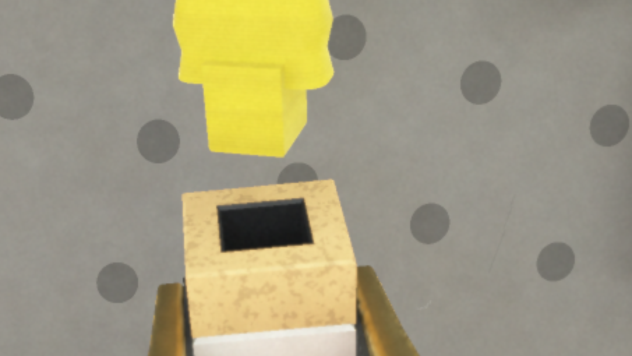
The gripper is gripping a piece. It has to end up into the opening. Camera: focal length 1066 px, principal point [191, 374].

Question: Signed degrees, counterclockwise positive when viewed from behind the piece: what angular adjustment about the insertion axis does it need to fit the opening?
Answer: +23
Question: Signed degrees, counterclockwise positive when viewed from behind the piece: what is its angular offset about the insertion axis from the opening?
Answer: -23
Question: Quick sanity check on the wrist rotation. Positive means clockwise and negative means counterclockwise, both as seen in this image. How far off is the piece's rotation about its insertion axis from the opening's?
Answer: 23°
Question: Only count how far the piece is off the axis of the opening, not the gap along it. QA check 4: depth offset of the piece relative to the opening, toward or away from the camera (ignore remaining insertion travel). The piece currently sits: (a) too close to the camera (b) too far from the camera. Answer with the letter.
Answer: b
